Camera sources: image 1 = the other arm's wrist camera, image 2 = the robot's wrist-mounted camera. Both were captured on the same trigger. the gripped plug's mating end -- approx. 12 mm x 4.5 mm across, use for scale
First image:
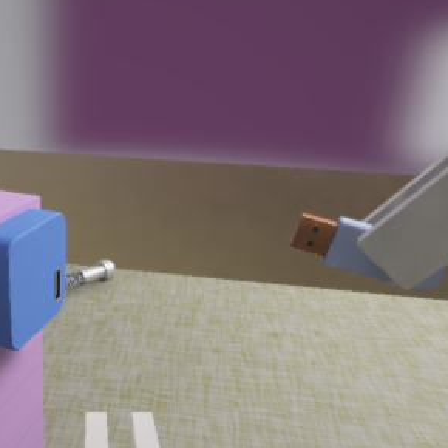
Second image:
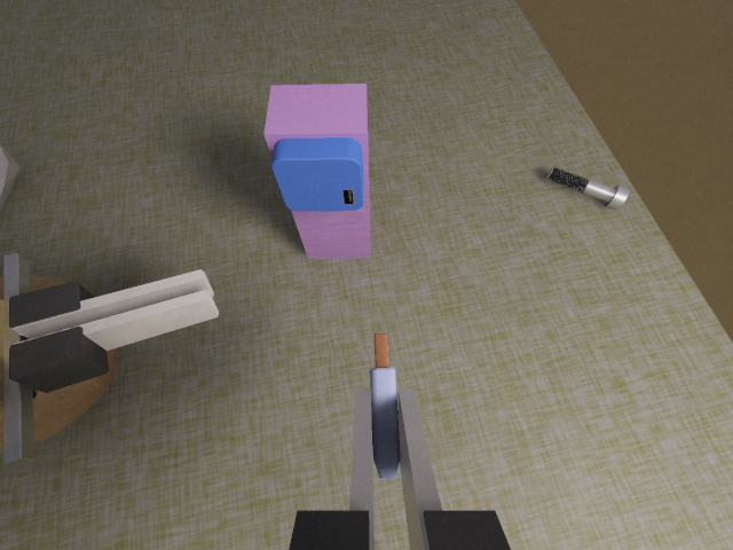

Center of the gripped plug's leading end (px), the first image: [296, 229]
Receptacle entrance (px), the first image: [57, 284]
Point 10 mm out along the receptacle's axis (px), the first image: [79, 289]
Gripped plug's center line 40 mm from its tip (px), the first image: [418, 265]
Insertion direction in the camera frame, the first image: [-0.92, -0.17, 0.35]
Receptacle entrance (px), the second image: [348, 197]
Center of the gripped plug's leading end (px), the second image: [380, 335]
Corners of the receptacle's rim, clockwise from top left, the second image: [342, 190], [352, 190], [353, 203], [344, 204]
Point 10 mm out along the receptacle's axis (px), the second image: [347, 212]
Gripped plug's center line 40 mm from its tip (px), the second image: [385, 451]
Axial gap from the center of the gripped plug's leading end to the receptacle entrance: 85.9 mm
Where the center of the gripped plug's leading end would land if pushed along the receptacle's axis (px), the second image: [377, 154]
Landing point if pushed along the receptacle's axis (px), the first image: [74, 197]
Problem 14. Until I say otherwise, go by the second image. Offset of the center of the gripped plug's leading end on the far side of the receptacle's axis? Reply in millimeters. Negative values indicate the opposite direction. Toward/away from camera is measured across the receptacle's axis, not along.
-33.4
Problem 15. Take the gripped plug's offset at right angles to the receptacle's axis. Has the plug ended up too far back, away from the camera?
No
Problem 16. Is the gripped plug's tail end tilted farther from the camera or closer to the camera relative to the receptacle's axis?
Farther
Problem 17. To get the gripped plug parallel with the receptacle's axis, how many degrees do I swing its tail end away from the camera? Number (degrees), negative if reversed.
-9
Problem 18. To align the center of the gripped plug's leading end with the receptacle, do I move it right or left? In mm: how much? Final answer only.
Left, 14.6 mm
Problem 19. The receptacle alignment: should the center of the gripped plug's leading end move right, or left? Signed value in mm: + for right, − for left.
-14.6
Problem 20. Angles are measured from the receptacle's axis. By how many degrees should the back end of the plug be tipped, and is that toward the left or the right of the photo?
2°, toward the left.
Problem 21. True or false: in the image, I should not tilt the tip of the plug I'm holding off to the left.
True
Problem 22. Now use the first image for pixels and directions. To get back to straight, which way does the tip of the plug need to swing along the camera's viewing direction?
Away from the camera
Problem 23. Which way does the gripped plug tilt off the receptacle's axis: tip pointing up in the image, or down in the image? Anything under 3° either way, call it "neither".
Up
